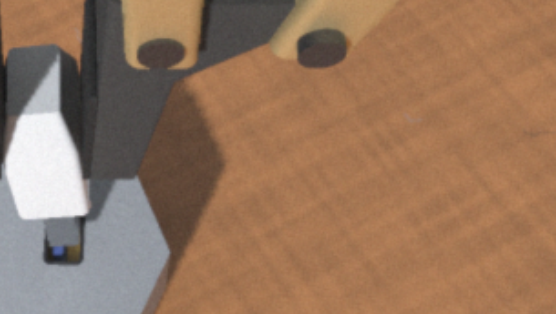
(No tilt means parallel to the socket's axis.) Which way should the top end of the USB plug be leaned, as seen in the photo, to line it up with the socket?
Right
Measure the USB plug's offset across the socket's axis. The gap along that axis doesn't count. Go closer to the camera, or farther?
Closer.
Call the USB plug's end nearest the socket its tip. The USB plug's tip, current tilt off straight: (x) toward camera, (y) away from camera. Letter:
x
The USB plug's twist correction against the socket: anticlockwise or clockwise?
The twist correction is clockwise.
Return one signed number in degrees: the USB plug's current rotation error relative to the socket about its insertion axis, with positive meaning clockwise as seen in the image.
-4
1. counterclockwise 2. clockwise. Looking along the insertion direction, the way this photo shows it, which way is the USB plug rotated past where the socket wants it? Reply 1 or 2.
1
